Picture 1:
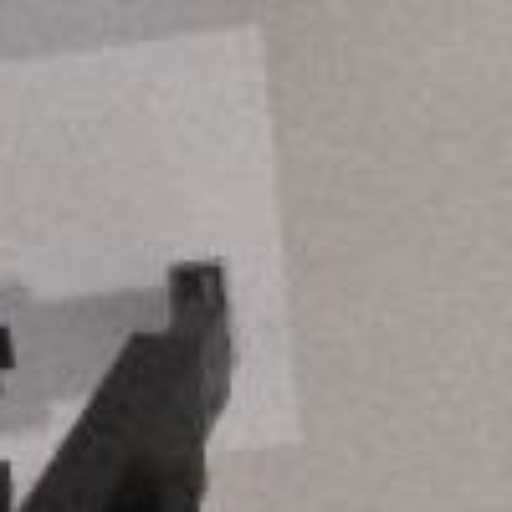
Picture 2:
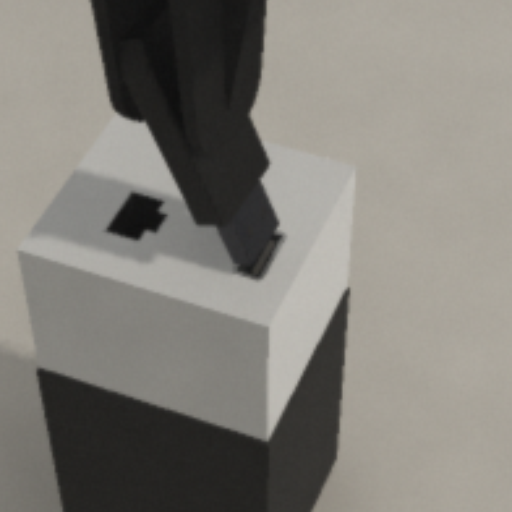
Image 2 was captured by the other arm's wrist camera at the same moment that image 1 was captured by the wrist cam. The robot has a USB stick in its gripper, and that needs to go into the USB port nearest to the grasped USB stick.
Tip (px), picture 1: [209, 347]
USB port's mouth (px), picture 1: [204, 319]
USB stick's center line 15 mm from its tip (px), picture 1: [161, 430]
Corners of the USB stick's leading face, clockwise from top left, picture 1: [186, 295], [228, 301], [230, 397], [190, 391]
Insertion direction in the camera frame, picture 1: [-0.02, -0.55, 0.84]
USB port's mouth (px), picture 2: [259, 253]
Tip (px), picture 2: [257, 244]
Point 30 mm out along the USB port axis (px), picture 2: [260, 131]
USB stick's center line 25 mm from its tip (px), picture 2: [208, 138]
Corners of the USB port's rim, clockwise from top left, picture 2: [260, 229], [282, 235], [258, 277], [236, 270]
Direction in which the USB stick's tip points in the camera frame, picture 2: [0.34, 0.66, 0.67]
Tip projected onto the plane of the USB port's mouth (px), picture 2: [257, 257]
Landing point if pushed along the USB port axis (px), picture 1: [206, 330]
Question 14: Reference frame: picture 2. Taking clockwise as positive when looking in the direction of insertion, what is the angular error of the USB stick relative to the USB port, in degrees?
5°
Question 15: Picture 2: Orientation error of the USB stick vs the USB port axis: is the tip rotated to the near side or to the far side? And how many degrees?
Near side, 8°
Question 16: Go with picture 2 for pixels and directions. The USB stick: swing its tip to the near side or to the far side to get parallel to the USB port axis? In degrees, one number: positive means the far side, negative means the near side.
8
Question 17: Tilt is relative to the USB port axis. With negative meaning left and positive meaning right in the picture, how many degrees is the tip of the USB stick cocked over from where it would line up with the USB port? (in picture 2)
21°
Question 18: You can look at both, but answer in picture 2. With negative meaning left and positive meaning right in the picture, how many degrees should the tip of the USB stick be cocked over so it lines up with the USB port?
-21°
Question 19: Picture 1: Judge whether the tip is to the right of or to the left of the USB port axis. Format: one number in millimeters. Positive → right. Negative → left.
0.1
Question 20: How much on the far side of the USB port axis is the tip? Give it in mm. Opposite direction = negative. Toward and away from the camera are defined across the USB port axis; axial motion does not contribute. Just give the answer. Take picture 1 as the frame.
1.4
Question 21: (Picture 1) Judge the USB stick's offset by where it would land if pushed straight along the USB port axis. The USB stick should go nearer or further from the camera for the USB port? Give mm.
Nearer, 1.4 mm.
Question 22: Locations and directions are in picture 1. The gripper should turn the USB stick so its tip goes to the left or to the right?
So the tip goes to the left.
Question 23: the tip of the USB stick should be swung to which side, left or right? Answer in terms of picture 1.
left
